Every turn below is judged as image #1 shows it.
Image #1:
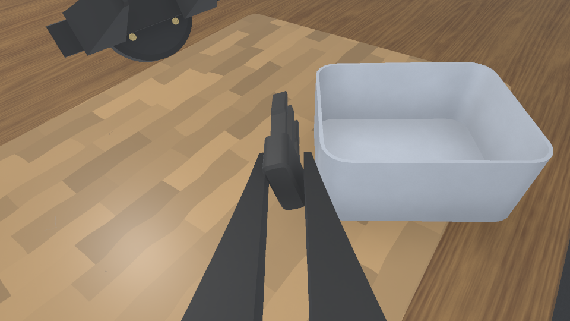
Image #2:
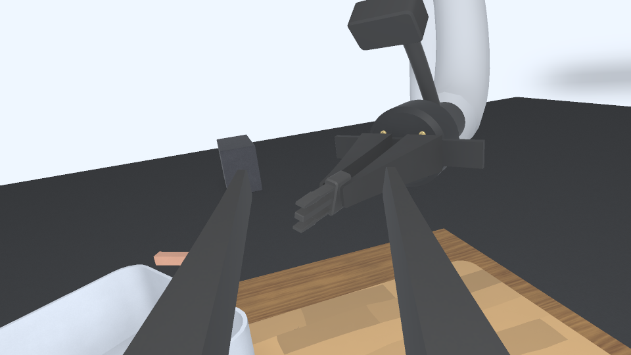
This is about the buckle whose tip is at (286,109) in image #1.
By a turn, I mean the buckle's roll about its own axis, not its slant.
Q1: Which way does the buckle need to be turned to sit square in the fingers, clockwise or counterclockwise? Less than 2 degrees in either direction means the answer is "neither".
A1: Clockwise
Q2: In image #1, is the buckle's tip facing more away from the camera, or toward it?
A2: Away
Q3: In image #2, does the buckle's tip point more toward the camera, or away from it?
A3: Toward
